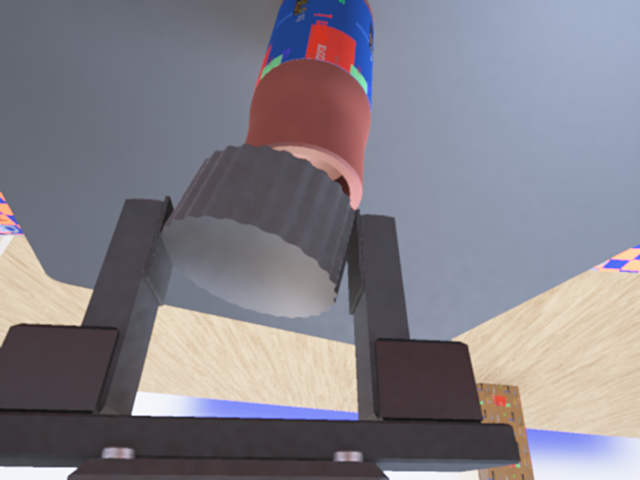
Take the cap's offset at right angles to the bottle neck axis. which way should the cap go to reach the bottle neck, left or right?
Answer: right

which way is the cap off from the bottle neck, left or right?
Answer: left

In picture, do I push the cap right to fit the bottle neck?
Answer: Yes

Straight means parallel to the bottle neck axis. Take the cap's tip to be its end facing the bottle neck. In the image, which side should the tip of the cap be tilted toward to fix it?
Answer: Left

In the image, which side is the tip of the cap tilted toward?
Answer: Right

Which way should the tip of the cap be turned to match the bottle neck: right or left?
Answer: Left

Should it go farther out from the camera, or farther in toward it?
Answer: Farther out from the camera, 5.6 mm.
